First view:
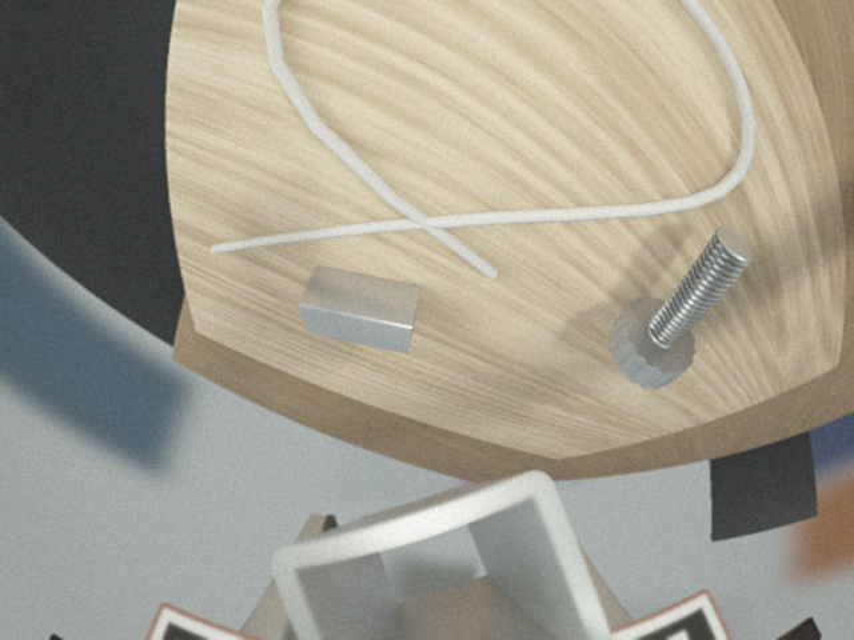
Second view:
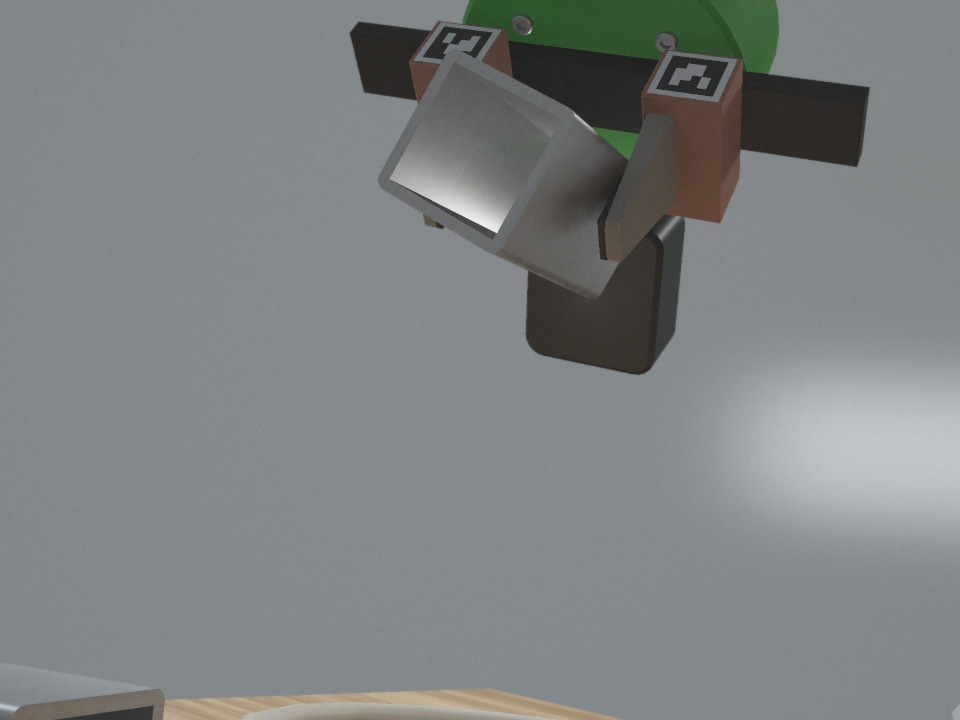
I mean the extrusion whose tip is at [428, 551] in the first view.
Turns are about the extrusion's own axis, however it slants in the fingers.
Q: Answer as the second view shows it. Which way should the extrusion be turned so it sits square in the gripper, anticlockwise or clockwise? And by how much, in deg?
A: anticlockwise, 18 deg

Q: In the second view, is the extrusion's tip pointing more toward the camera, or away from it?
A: toward

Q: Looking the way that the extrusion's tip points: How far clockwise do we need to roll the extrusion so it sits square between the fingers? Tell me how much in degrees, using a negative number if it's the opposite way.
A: 18
